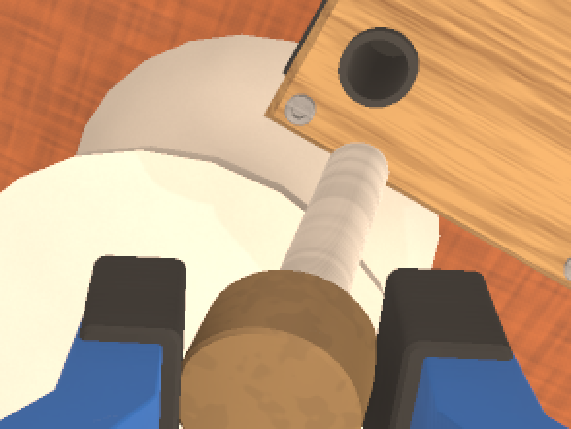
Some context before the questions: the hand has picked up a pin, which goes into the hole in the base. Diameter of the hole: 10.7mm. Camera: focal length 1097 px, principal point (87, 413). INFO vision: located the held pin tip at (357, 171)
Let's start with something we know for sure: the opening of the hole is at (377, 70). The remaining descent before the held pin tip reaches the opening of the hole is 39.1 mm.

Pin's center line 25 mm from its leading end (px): (327, 248)
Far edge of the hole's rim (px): (365, 98)
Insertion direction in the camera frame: [0.34, -0.56, 0.75]
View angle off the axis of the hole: 19°
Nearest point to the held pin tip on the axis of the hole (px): (340, 155)
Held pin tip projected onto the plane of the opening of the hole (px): (391, 84)
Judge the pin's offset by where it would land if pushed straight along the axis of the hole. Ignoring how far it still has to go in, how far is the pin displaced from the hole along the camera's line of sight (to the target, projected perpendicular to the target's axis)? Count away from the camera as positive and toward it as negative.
+1.6 mm
